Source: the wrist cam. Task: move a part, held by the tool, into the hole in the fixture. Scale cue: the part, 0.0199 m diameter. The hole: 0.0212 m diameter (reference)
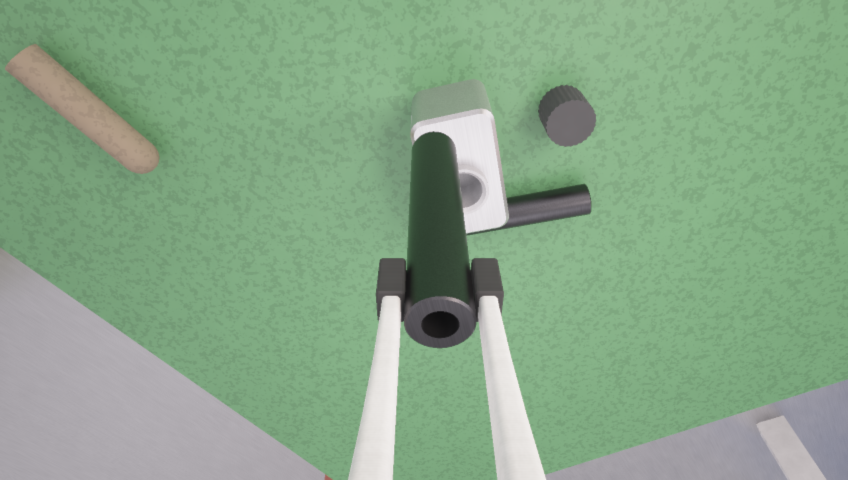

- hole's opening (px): [462, 192]
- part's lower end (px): [433, 152]
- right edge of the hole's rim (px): [482, 191]
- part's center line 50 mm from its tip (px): [436, 213]
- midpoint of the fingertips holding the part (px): [438, 272]
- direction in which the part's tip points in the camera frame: [0.00, -0.59, 0.81]
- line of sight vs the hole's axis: 31°
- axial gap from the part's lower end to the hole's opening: 27 mm
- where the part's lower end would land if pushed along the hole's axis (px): [433, 127]

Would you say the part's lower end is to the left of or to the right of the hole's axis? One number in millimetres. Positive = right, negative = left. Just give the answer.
-12

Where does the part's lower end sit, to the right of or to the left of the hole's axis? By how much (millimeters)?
left, 12 mm

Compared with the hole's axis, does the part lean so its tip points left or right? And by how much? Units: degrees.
0°

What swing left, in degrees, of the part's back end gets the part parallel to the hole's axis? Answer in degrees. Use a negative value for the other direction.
0

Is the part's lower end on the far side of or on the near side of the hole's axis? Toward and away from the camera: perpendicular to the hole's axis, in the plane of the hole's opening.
near side
